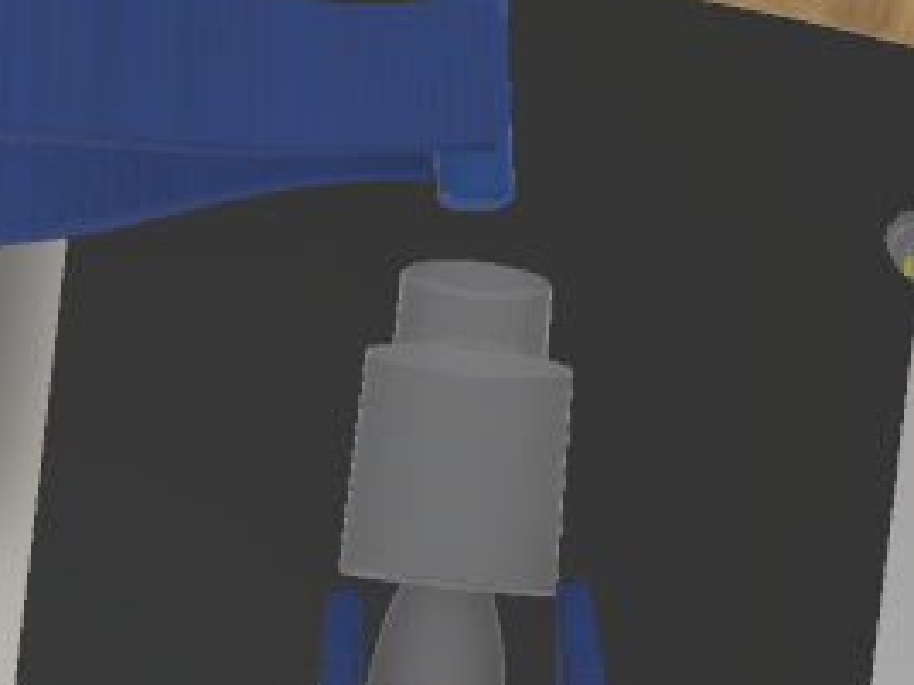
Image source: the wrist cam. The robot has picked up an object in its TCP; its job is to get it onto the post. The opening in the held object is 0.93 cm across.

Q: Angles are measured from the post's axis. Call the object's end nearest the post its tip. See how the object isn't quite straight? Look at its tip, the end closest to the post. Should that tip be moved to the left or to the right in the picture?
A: Left

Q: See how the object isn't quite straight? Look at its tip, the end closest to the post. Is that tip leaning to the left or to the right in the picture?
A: Right

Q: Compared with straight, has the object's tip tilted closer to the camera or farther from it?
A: Farther from the camera.

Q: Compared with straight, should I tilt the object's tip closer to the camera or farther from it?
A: Closer to the camera.

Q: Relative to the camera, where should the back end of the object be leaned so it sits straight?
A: Away from the camera
